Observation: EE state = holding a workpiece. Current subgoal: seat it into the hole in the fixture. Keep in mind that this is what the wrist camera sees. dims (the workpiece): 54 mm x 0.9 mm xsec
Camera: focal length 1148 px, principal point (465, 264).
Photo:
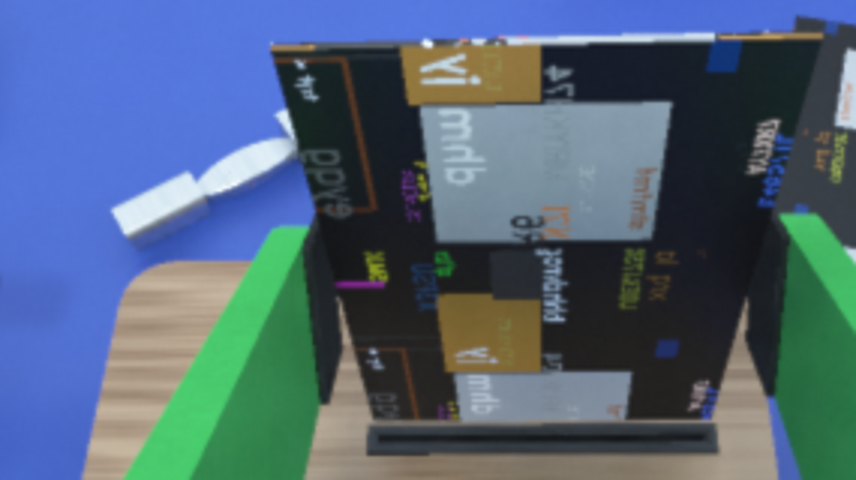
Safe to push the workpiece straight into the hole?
Yes. It's lined up and straight, so slide it straight in.
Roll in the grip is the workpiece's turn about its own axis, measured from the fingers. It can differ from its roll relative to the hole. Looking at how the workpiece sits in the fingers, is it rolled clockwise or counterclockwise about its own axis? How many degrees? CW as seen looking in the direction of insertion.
clockwise, 1°
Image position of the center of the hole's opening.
(540, 436)
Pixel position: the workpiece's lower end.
(540, 418)
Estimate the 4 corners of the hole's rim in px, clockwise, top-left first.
(383, 433), (700, 432), (700, 440), (383, 441)
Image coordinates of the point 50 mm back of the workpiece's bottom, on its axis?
(541, 244)
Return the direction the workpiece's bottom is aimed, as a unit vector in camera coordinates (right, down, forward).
[0.05, 0.55, 0.84]
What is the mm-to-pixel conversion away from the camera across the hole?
5.5
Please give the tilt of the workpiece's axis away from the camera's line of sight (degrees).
25°
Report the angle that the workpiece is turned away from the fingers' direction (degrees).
60°
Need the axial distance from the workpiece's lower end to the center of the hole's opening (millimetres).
7 mm
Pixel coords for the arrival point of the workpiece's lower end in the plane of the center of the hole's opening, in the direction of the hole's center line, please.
(540, 437)
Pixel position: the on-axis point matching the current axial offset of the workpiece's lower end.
(541, 417)
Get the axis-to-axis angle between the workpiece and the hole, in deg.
0°
